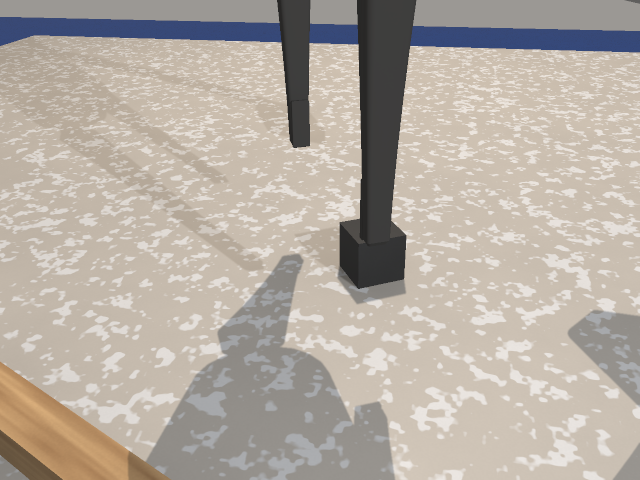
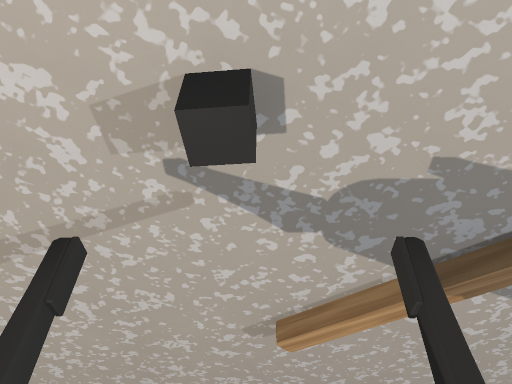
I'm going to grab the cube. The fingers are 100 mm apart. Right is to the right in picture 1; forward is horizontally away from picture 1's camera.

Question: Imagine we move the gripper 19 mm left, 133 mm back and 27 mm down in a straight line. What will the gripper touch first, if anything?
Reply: Nothing
